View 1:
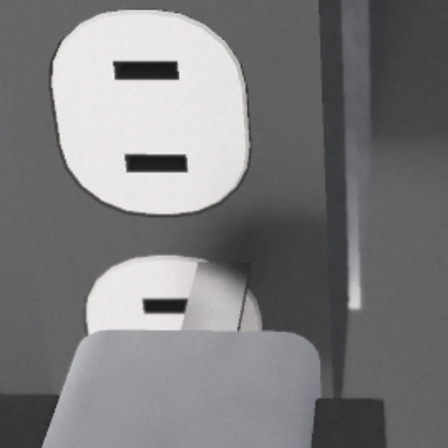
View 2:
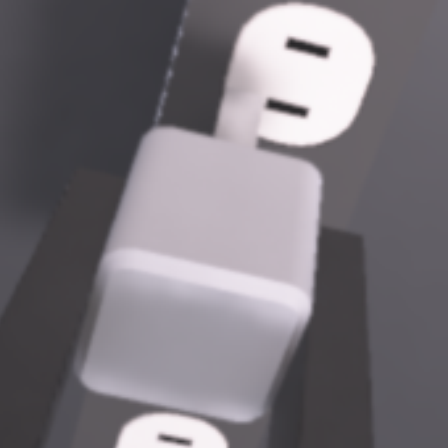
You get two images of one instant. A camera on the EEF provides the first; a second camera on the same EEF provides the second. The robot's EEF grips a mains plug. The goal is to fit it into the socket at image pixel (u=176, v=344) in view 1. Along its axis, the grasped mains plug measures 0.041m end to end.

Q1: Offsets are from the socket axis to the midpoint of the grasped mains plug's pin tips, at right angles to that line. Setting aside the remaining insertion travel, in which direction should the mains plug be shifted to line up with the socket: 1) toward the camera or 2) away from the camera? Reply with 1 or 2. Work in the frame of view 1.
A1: 2
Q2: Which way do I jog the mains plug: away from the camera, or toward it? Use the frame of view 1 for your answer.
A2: away
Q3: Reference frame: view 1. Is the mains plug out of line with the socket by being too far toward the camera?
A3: Yes
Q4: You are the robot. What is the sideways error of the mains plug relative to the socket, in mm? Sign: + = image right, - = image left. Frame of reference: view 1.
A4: +5 mm
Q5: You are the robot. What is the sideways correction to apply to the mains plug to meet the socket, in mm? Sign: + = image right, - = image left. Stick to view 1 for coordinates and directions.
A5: -5 mm
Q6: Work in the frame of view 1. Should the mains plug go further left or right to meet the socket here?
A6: left
